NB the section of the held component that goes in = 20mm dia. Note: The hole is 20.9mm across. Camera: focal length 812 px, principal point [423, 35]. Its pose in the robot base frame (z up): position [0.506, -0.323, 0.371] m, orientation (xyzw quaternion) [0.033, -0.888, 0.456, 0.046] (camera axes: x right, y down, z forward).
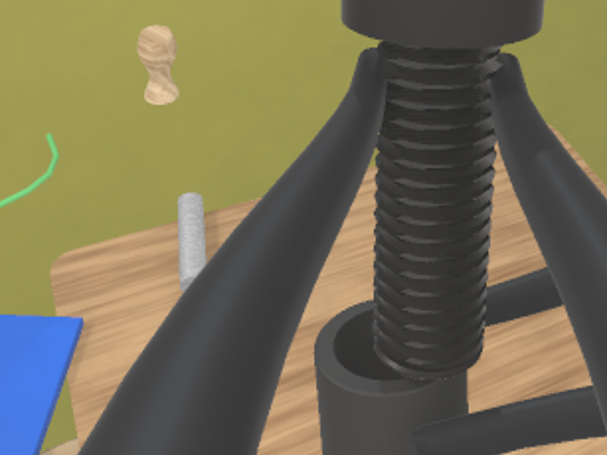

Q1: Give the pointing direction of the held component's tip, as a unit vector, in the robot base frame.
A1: [-0.08, 0.32, -0.94]
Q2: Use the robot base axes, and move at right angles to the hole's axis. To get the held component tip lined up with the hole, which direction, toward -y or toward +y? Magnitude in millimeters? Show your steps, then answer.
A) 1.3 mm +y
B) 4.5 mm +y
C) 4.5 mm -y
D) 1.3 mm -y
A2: Move to the right ≈ -6.7 mm, along [-0.99, -0.07, 0.13]
Move further from the camera ≈ 5.3 mm, along [0.02, -0.94, -0.33]
y: -6.7 × -0.07 + 5.3 × -0.94 = -4.5 mm
Answer: C
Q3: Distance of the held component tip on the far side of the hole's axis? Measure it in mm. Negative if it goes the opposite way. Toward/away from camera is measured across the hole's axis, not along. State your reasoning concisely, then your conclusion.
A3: Tip at [427, 344], hole at [390, 340]
Gap along the axis ≈ 2.9 mm
Pushed straight in, it lands at [428, 358]
Its miss has a component of 19.2 px nearer to the camera
Scale that way ≈ 3.64 px/mm
Offset = 19.2 / 3.64 = 5.3 mm
Answer: -5.3
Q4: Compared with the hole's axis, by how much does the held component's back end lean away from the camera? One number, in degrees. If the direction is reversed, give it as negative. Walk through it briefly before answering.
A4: If it were straight, the held component would be seen about 53° from end-on
It's seen about 52° from end-on
Its back end leans 53 - 52 = 1° nearer to the camera, so its tip points further from the camera
Answer: -1
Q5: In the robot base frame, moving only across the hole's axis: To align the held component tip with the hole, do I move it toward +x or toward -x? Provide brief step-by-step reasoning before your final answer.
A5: Move to the right ≈ -6.7 mm, along [-0.99, -0.07, 0.13]
Move further from the camera ≈ 5.3 mm, along [0.02, -0.94, -0.33]
x: -6.7 × -0.99 + 5.3 × 0.02 = 6.7 mm
Answer: +x
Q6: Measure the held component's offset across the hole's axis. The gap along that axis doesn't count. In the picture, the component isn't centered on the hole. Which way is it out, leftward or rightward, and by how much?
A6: Rightward, 6.7 mm
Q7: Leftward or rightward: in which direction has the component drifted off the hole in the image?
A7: Rightward
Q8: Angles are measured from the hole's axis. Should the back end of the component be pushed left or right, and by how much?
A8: Left, 4°
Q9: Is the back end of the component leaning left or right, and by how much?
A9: Right, 4°
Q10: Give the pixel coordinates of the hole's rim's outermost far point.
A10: [390, 306]
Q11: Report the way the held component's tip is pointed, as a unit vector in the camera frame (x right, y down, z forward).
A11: [-0.03, 0.96, 0.29]
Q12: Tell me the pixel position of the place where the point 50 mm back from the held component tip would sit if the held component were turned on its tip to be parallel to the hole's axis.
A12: [418, 74]
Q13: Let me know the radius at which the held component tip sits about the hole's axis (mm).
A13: 8.5 mm
